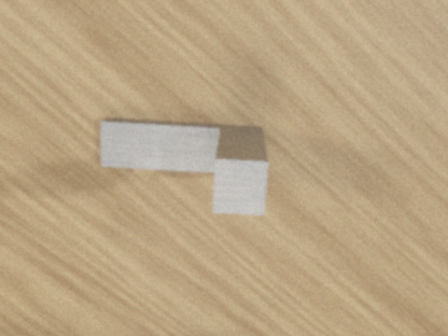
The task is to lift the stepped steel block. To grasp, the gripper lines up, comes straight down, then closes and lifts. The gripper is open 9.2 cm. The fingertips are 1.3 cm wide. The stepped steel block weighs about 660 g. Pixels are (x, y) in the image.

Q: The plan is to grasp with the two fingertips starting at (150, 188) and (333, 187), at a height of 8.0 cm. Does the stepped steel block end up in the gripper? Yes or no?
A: No
